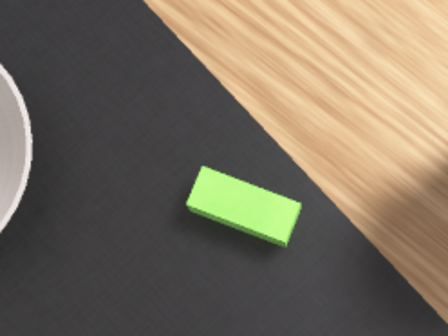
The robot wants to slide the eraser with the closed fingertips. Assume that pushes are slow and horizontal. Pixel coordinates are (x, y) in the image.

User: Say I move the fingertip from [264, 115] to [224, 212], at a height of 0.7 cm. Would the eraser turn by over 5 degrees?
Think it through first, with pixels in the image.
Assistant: In the image, it goes mostly down.
The center of mass is at [244, 207].
The push's line passes left of the center of mass.
Pushing down, left of the center of mass, turns it counterclockwise.
Answer: Yes.
